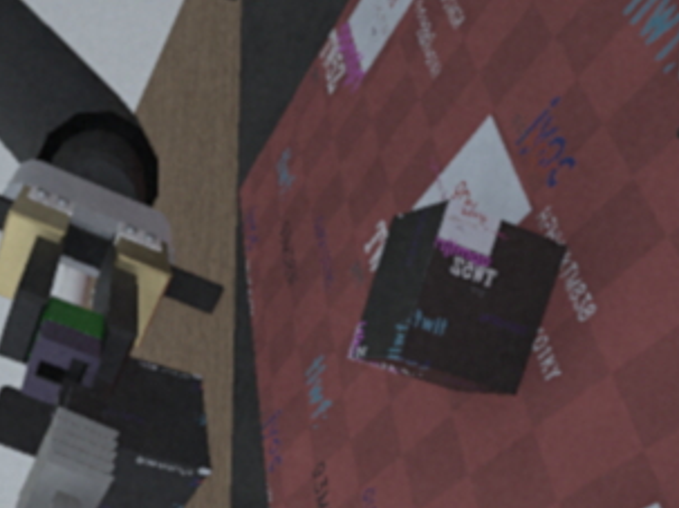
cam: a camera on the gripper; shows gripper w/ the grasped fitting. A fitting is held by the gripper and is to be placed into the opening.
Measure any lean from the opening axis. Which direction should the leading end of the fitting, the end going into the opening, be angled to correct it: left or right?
left
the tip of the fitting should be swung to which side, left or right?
left
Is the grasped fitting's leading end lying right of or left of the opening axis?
Right
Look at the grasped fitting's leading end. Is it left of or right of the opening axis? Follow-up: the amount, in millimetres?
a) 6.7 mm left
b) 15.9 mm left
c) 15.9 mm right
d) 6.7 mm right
d
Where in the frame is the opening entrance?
(59, 376)
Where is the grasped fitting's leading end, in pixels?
(82, 392)
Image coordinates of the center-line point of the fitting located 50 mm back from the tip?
(59, 500)
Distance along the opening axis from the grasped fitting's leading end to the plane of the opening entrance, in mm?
7.4 mm
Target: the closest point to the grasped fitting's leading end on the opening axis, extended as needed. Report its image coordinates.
(57, 388)
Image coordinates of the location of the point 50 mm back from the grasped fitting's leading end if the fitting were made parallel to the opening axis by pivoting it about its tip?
(68, 499)
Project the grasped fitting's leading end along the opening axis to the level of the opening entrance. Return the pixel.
(83, 379)
